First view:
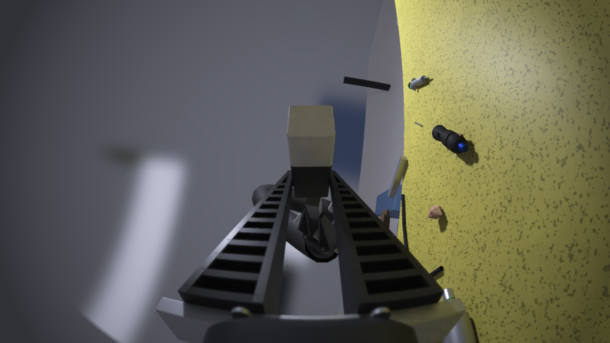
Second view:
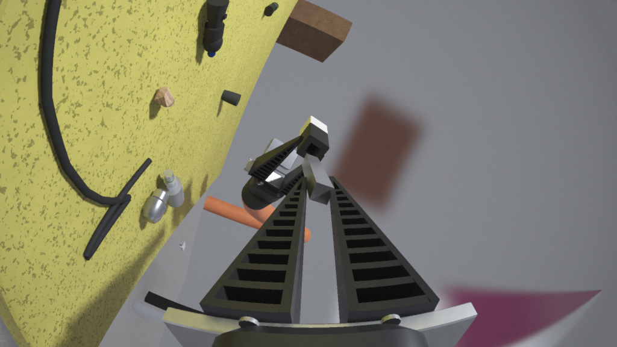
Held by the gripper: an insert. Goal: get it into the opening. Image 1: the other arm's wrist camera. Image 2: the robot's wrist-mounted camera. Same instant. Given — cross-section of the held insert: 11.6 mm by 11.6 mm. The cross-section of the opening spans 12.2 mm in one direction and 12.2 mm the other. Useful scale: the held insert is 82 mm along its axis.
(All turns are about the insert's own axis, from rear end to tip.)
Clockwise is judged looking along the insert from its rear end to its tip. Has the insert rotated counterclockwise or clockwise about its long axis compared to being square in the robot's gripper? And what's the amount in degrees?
clockwise, 23°

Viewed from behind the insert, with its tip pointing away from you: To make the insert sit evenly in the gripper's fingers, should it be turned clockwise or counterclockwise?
counterclockwise

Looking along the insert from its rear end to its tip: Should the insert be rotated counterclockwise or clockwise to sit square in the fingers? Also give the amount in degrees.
counterclockwise, 23°

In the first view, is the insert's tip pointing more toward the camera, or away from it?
toward
